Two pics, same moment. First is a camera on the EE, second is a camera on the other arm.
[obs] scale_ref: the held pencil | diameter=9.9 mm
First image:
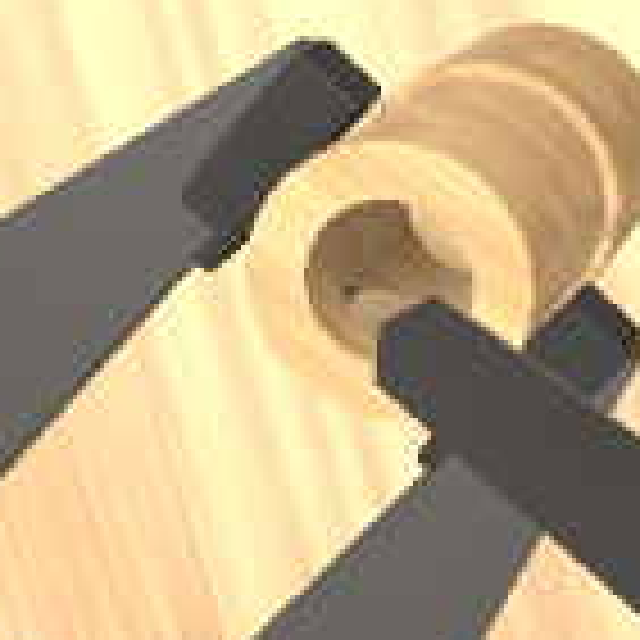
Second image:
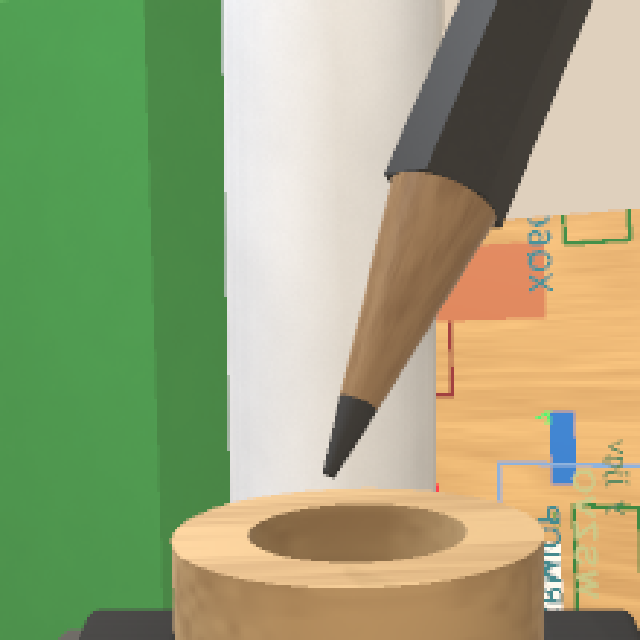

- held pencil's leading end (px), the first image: [348, 290]
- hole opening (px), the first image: [389, 282]
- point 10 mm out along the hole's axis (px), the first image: [356, 312]
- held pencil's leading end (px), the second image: [328, 475]
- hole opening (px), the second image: [357, 531]
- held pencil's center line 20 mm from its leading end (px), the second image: [429, 233]
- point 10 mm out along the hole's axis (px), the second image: [355, 395]
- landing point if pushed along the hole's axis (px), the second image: [329, 536]
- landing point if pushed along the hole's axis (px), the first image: [363, 278]
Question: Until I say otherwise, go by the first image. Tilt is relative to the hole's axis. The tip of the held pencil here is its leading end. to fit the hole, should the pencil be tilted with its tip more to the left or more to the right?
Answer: right
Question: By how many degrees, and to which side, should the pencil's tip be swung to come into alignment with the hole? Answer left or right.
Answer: 33.3 degrees, right
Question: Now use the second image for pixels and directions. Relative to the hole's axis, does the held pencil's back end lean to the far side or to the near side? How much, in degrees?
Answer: 24.5° to the far side
